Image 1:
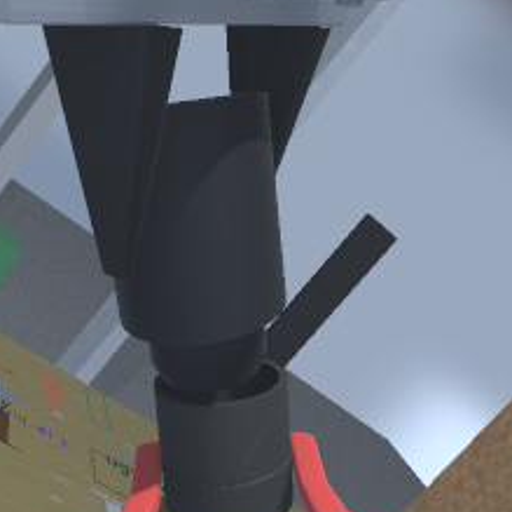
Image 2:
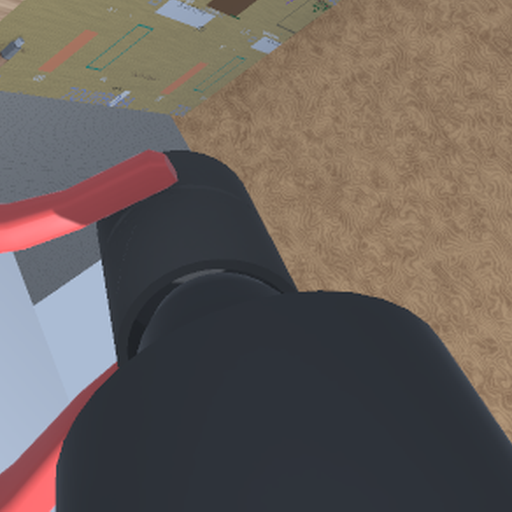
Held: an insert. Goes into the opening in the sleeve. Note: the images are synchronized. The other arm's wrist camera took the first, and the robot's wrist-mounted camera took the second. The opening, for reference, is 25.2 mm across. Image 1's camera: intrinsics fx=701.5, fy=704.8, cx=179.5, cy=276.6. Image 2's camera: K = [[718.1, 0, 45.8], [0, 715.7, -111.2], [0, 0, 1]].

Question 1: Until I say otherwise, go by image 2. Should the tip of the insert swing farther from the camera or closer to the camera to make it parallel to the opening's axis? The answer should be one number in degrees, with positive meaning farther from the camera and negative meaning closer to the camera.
-2
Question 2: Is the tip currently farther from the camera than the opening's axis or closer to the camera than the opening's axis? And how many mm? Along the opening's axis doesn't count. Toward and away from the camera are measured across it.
2.1 mm closer
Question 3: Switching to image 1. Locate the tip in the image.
(211,371)
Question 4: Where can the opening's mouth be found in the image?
(220,378)
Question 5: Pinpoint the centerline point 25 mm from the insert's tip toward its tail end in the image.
(196,258)
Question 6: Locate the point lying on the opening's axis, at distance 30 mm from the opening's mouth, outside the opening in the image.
(209,238)
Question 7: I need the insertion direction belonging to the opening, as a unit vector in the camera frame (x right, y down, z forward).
[0.08, 0.97, 0.23]
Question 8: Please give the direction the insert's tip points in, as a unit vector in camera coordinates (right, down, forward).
[0.13, 0.96, 0.25]
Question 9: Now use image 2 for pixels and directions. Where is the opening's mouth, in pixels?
(215,346)
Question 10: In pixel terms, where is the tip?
(221,337)
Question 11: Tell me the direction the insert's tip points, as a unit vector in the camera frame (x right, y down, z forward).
[0.01, -0.16, 0.99]
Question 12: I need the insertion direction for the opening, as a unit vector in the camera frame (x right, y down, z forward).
[-0.03, -0.19, 0.98]
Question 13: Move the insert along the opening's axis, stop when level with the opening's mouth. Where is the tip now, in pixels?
(219,332)
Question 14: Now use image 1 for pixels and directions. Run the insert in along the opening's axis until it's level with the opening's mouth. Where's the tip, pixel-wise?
(211,375)
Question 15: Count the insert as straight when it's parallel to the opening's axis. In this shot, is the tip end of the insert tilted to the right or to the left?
It's tilted to the right.
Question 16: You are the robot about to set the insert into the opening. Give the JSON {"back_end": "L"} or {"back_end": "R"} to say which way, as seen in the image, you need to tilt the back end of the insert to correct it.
{"back_end": "R"}
